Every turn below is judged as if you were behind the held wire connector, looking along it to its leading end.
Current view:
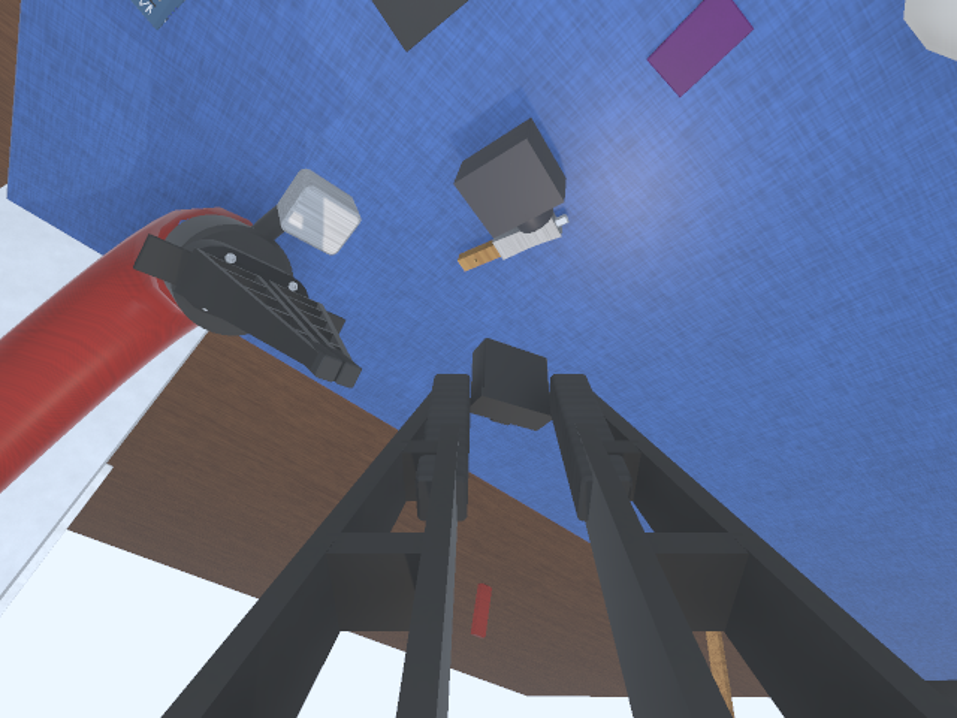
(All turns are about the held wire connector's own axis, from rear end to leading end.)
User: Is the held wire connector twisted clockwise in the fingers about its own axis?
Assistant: yes
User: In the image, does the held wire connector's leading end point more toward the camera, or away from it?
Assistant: away
